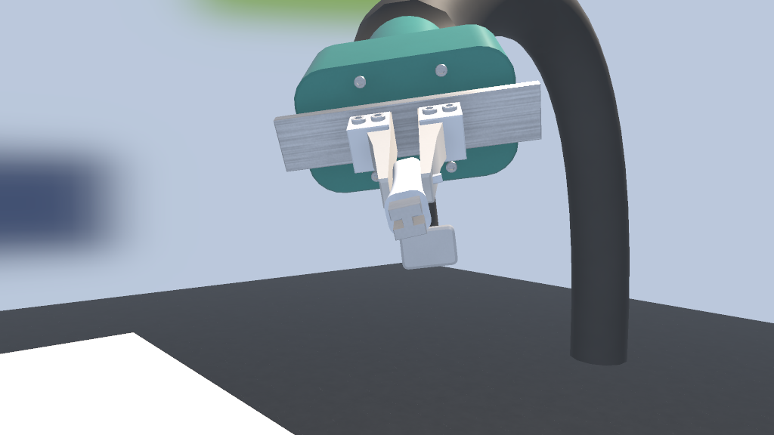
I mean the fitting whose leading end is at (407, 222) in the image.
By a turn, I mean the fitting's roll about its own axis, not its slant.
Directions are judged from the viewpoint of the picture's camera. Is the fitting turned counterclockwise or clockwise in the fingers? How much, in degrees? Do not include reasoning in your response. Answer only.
counterclockwise, 6 degrees
